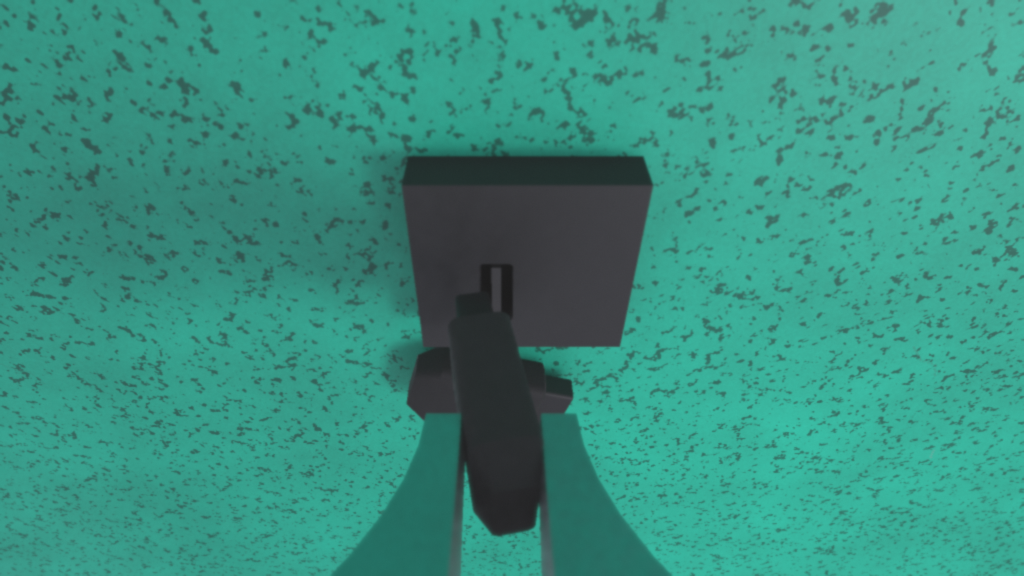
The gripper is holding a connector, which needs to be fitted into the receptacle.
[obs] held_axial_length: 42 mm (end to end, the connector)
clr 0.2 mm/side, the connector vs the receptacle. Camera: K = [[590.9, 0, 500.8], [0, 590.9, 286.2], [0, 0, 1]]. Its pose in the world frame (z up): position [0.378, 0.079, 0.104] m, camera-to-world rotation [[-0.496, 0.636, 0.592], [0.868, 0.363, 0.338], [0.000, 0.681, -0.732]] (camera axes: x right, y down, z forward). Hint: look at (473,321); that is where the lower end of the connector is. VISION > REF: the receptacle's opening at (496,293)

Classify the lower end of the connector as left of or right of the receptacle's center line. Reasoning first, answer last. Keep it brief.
Tip at (473,321), receptacle at (496,293)
Gap along the axis ≈ 8.2 mm
Pushed straight in, it lands at (474,294)
Its miss has a component of 21.9 px left
Scale that way ≈ 4.59 px/mm
Offset = 21.9 / 4.59 = 4.8 mm
Answer: Left
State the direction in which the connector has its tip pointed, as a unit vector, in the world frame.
[0.10, -0.16, -0.98]
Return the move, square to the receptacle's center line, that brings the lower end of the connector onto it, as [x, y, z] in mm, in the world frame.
[-2.5, 4.1, 0.0]
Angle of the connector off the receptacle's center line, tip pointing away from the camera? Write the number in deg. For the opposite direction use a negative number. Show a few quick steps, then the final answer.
If it were straight, the connector would be seen about 46° from end-on
It's seen about 46° from end-on
Its tail end leans 46 - 46 = 0°
Answer: 0
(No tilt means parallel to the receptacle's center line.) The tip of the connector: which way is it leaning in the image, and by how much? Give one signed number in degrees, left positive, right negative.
11°
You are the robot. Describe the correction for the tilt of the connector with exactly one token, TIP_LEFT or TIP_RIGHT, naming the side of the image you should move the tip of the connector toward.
TIP_RIGHT
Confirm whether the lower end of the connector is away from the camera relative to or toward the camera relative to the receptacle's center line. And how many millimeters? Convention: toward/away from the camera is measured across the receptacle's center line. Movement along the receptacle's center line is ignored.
0.3 mm away
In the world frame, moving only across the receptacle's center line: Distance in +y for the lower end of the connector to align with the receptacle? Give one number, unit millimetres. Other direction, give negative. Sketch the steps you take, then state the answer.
Move right ≈ 4.8 mm, along [-0.46, 0.89, 0.00]
Move away from the camera ≈ -0.3 mm, along [0.89, 0.46, 0.00]
y: 4.8 × 0.89 + -0.3 × 0.46 = 4.1 mm
Answer: 4.1
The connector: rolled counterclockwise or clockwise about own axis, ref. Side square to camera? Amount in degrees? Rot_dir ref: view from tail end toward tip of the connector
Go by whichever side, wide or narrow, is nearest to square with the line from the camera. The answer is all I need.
6° clockwise
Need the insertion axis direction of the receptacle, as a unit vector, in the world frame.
[0.00, 0.00, -1.00]
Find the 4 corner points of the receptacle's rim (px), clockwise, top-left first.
(478,263), (513,263), (512,321), (480,321)
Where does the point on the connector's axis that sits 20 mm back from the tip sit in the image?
(489,398)
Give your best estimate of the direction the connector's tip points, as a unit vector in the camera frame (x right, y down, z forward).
[-0.19, -0.66, 0.72]
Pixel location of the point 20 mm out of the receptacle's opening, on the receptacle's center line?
(495,365)
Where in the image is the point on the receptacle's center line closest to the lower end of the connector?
(496,321)
